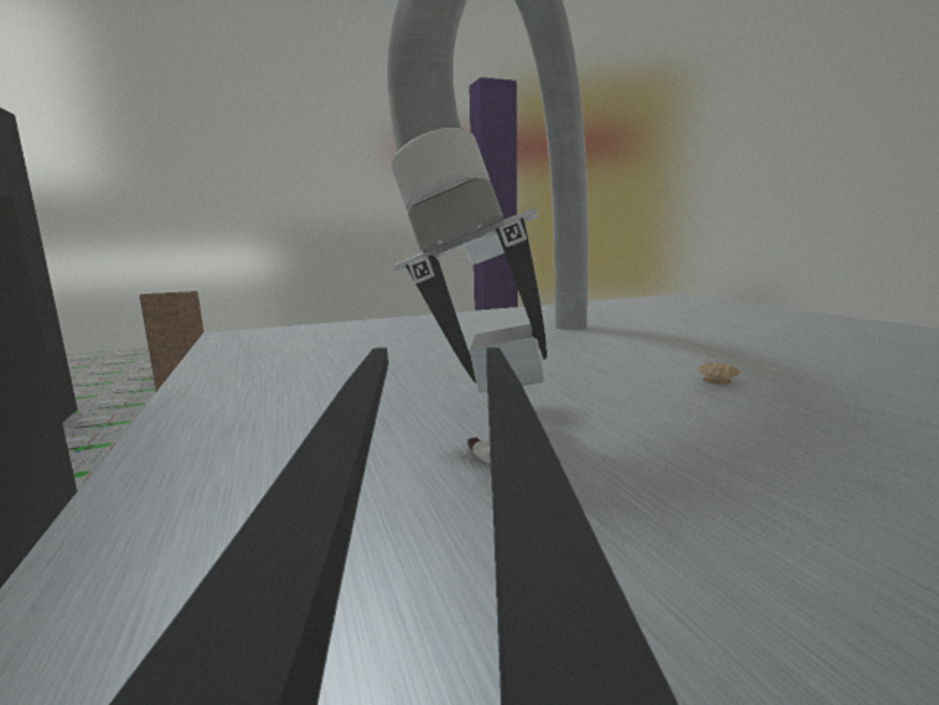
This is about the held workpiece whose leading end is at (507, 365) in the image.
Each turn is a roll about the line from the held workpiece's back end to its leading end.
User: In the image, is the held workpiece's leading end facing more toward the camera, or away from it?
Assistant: Toward
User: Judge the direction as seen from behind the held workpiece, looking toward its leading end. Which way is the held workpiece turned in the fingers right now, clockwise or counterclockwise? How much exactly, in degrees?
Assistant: Counterclockwise, 10°
